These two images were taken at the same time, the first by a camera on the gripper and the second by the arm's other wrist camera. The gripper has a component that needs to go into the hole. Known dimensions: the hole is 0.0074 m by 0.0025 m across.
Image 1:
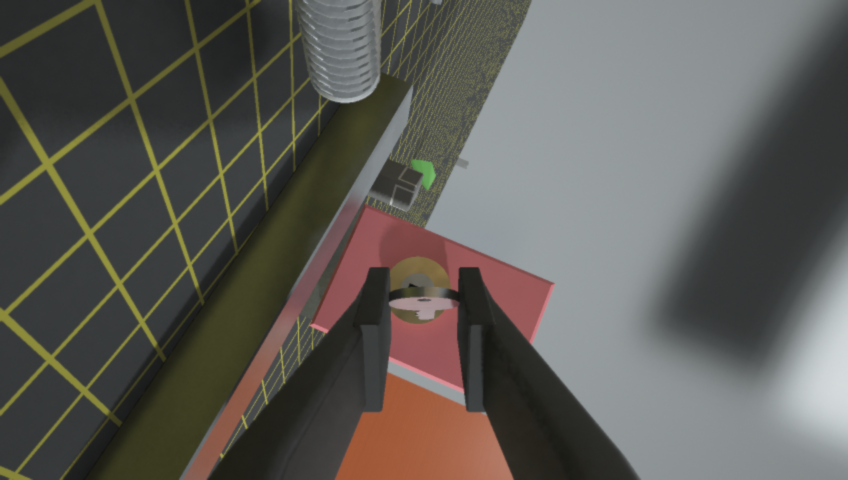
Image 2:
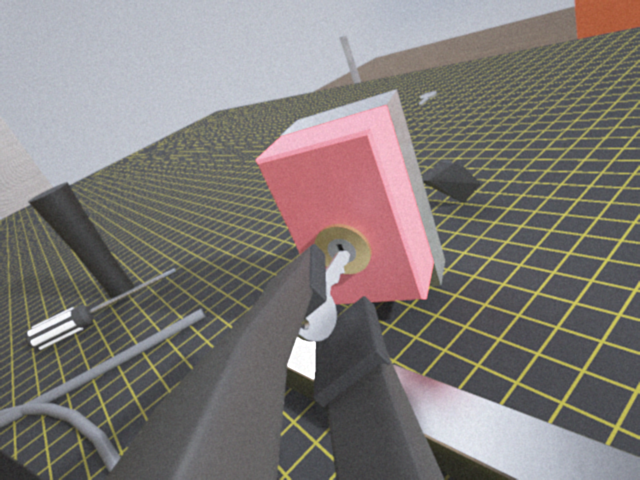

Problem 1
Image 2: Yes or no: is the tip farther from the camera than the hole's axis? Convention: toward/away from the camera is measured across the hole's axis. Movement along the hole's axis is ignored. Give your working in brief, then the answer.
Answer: Tip at (346, 253), hole at (341, 251)
Gap along the axis ≈ 11.4 mm
Pushed straight in, it lands at (354, 237)
Its miss has a component of 18.1 px closer to the camera
Scale that way ≈ 1.85 px/mm
Offset = 18.1 / 1.85 = 9.8 mm
Answer: no
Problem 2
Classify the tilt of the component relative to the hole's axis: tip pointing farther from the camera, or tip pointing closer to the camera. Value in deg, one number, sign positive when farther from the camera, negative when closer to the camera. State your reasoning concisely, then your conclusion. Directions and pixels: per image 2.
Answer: If it were straight, the component would be seen about 40° from end-on
It's seen about 49° from end-on
Its tail end leans 49 - 40 = 9° farther from the camera, so its tip points closer to the camera
Answer: -9
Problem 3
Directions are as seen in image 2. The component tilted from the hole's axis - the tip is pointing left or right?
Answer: right
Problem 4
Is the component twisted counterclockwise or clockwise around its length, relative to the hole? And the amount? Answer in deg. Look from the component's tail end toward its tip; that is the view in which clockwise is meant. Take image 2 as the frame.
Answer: 23 deg counterclockwise
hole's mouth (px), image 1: (417, 290)
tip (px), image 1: (423, 317)
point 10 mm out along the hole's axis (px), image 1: (417, 288)
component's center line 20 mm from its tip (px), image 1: (424, 306)
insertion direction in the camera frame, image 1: [0.00, 0.15, 0.99]
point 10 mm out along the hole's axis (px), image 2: (334, 265)
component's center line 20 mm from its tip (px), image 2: (324, 289)
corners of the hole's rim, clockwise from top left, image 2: (336, 244), (341, 243), (347, 257), (342, 258)
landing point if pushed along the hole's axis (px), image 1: (423, 316)
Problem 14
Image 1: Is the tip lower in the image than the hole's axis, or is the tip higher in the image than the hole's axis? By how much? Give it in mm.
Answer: 9.8 mm lower
